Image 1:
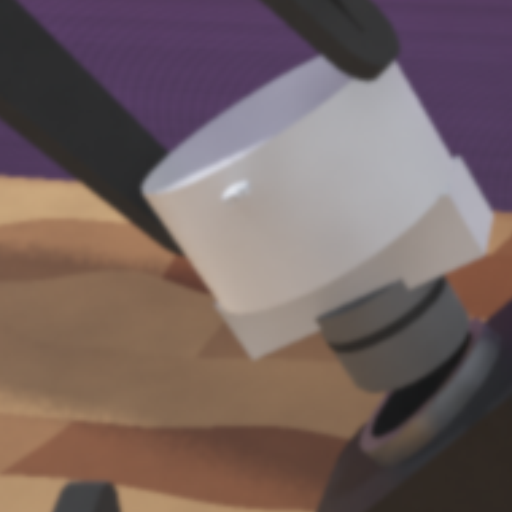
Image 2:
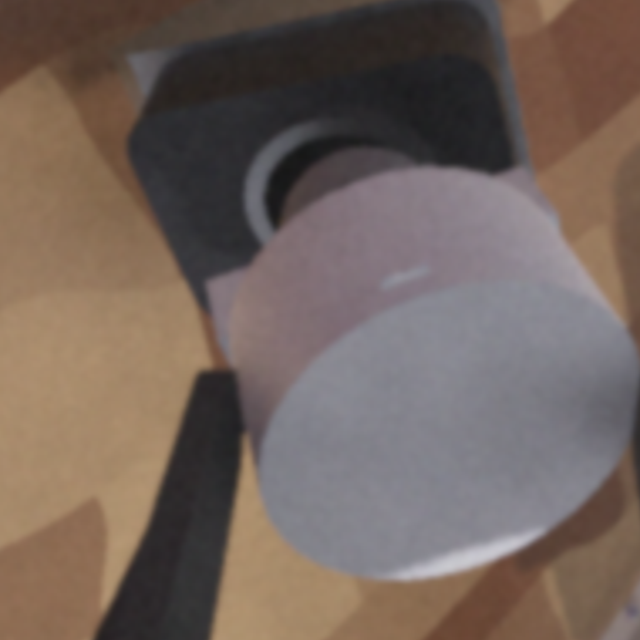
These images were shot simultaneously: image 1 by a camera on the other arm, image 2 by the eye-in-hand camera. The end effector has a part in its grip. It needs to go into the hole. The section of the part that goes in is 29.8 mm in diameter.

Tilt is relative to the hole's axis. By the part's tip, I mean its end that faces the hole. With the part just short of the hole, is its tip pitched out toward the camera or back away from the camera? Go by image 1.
Back away from the camera

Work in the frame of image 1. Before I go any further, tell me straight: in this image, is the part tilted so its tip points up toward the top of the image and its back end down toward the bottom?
No

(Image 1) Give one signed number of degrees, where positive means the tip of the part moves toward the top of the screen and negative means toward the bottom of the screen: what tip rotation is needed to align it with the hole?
13

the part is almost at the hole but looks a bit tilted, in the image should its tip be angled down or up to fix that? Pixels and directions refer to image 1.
its tip should be angled up.

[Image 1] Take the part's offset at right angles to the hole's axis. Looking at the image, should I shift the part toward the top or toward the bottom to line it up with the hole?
Shift it toward the bottom of the image.
